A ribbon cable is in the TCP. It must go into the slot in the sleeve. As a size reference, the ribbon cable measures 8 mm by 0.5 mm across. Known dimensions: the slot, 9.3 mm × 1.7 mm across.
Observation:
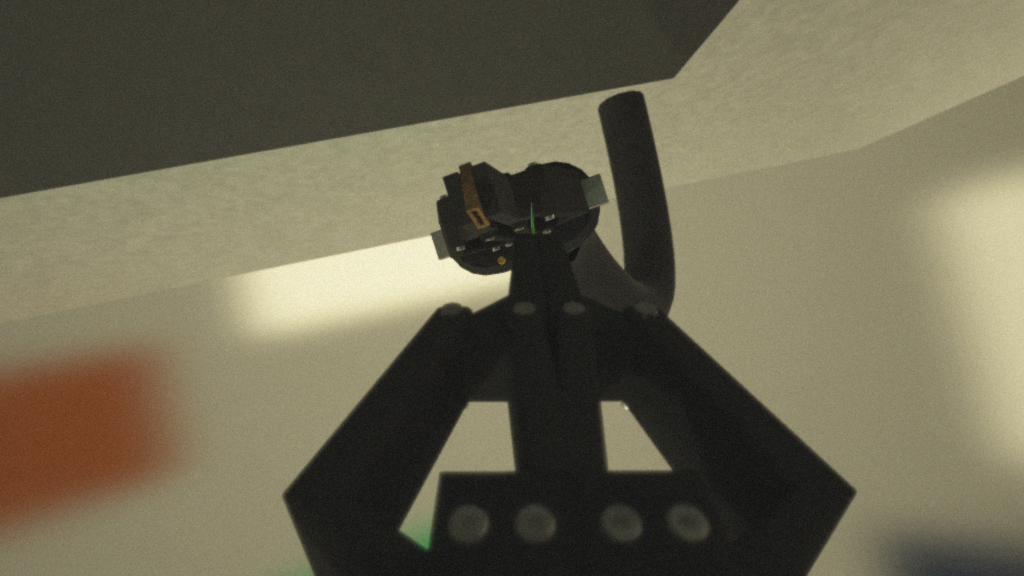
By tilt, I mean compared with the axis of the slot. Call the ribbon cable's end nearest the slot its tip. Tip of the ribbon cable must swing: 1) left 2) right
1
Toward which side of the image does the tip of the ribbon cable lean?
Right
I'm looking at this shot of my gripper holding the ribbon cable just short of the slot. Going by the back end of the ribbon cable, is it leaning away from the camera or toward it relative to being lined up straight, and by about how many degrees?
Toward the camera, 30°
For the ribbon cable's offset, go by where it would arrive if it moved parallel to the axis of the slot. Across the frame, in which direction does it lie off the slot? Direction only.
right
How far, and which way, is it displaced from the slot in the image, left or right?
19.9 mm right
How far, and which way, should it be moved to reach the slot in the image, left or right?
19.9 mm left
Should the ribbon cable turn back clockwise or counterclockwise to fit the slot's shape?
counterclockwise
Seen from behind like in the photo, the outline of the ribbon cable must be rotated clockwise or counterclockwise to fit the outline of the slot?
counterclockwise
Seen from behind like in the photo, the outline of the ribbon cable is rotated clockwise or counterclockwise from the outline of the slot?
clockwise
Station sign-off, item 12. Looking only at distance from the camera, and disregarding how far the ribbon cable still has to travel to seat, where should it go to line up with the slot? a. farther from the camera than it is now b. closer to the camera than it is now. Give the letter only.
a
